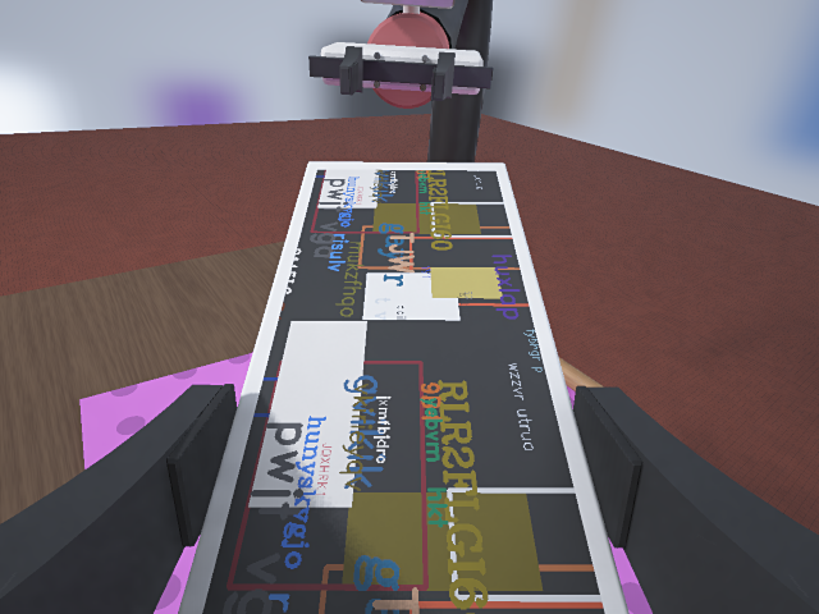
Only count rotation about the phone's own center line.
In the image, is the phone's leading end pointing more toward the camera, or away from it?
Away
